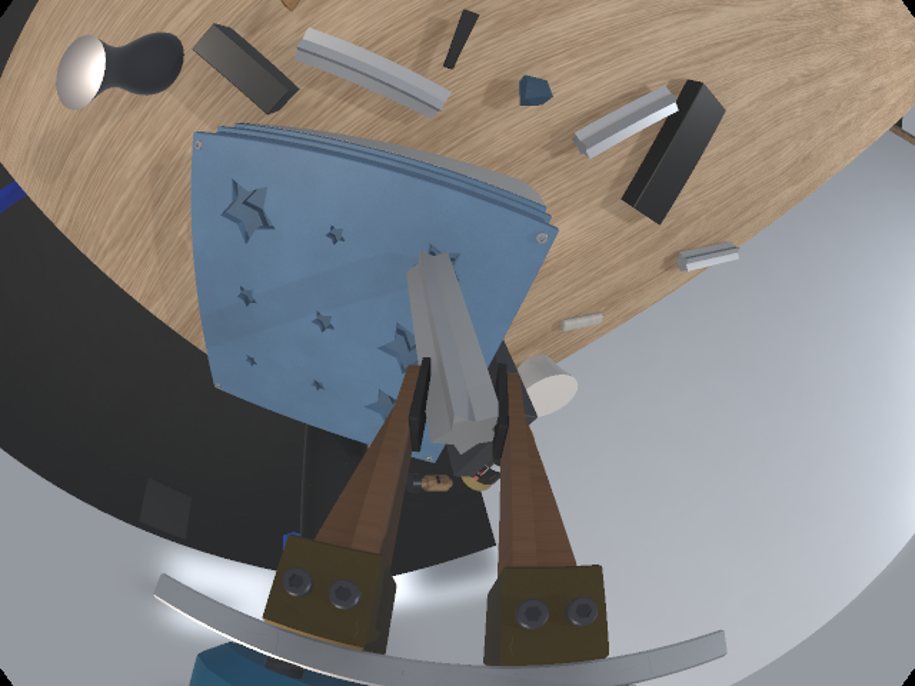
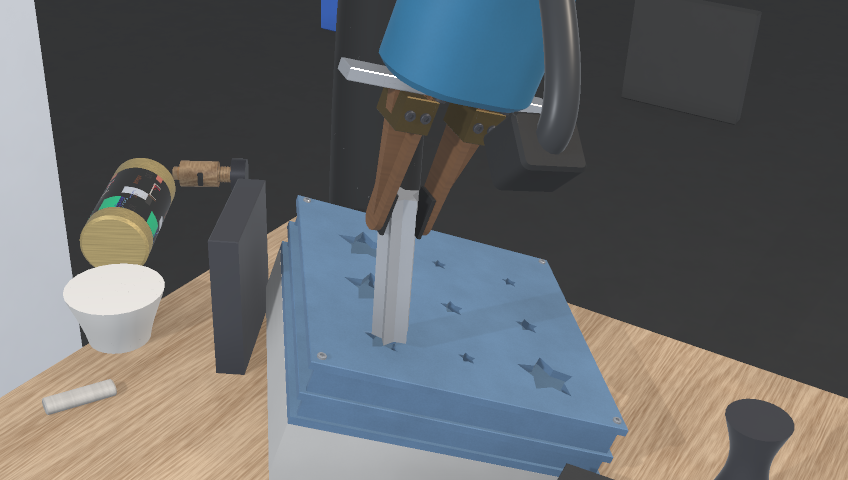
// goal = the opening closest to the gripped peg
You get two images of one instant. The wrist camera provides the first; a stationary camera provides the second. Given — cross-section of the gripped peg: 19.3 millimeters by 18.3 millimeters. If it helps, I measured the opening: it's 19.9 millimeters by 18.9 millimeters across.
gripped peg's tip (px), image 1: (430, 267)
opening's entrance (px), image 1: (438, 267)
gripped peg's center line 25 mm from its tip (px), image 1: (438, 302)
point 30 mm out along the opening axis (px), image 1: (427, 302)
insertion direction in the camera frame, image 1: [0.08, -0.61, 0.79]
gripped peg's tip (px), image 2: (391, 335)
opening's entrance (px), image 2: (383, 339)
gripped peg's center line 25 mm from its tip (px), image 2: (394, 294)
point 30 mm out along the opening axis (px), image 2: (402, 291)
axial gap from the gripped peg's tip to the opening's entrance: 2.9 mm
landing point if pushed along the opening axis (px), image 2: (389, 340)
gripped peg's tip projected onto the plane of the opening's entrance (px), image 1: (431, 264)

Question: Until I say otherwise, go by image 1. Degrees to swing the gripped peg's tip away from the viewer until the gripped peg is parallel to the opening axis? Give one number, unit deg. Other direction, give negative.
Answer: +1

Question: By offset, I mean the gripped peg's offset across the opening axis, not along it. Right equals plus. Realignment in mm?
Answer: 3.4 mm

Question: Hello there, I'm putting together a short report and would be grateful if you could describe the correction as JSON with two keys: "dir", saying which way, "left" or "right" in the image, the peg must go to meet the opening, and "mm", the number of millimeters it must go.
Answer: {"dir": "right", "mm": 3.4}

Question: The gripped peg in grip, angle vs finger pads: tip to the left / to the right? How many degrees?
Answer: 15° left

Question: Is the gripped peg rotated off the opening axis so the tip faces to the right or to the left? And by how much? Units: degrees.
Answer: 16° left

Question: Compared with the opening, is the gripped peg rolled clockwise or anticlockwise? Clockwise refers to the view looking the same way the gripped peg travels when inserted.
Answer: anticlockwise

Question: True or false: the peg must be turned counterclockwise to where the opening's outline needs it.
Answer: False
